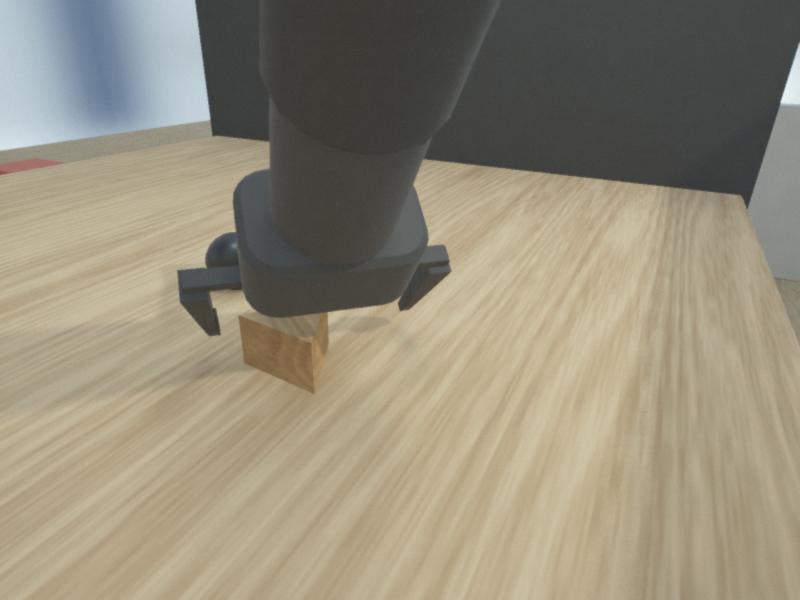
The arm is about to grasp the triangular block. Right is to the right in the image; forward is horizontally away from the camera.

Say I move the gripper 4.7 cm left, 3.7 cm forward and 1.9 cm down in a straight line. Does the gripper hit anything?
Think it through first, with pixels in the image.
Path of the gripper's tip: (313, 318) to (254, 317)
Height above the table: 1.5 cm to -0.4 cm
After 4.6 cm, a finger hits the table at (351, 310).
Answer: Yes
